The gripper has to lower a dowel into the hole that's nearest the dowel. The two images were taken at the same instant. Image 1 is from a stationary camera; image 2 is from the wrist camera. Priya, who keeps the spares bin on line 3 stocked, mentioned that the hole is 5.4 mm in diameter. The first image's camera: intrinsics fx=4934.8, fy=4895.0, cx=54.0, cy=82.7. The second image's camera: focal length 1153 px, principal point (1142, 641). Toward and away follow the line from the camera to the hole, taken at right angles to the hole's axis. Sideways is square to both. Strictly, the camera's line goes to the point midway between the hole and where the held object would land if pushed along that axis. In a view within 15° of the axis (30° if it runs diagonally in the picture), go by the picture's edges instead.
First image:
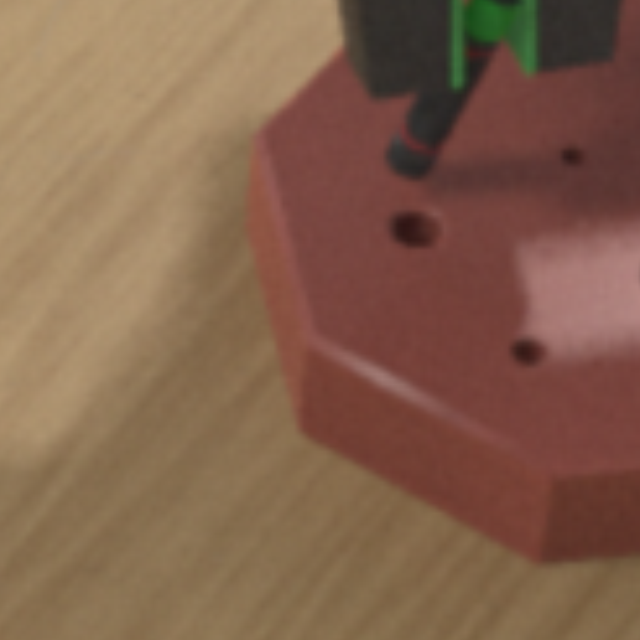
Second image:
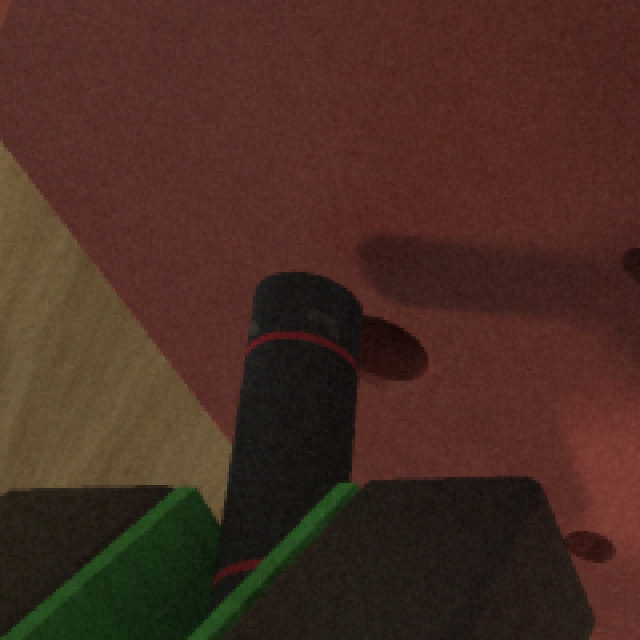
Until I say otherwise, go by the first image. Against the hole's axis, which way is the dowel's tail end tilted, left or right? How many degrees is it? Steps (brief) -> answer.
Leading end at (408, 161)
20 mm back along its center line: (473, 41)
If it were straight, that would be at (422, 29)
The difference has a component of 51.7 px right
At about 9.75 px/mm, that's 51.7 / 9.75 = 5.3 mm
Its tail end leans asin(5.3 / 20) = 15° that way, so its leading end points left
Final answer: Right, 15°
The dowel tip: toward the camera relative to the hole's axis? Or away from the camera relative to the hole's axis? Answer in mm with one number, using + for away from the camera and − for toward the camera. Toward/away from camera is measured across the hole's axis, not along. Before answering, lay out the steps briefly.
The first image: leading end at (408, 161), hole at (417, 227)
The second image: leading end at (309, 306), hole at (379, 353)
Let g be the gap along the axis, d the offset away from the first image's camera, and s the offset to the right in the first image
s ≈ -1.8 mm
In the first image it looks 6.9 mm out along the axis: 0.68 g + 0.74 d = 6.9
In the second image it looks -0.7 mm out along the axis: 0.75 g - 0.61 d - 0.25 s = -0.7
Solving: g = 3.5 mm, d = 6.1 mm
Final answer: +6.1
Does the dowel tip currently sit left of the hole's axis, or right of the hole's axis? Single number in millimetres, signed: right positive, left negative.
-1.8
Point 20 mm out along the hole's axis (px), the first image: (432, 97)
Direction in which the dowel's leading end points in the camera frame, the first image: [-0.29, 0.63, 0.72]
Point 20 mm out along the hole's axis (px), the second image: (246, 595)
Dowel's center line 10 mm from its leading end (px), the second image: (295, 434)
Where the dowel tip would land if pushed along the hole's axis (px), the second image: (333, 269)
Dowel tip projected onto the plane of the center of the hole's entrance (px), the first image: (405, 183)
